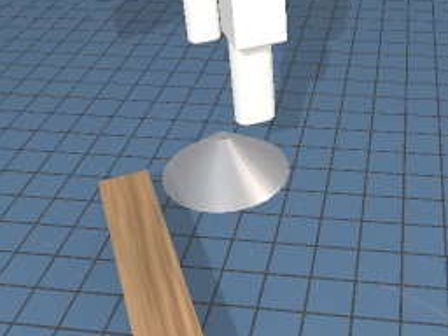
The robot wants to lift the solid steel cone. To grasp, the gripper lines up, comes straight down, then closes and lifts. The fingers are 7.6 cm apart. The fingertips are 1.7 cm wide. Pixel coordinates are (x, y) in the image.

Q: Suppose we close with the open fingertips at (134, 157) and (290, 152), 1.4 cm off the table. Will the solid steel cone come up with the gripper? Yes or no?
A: No
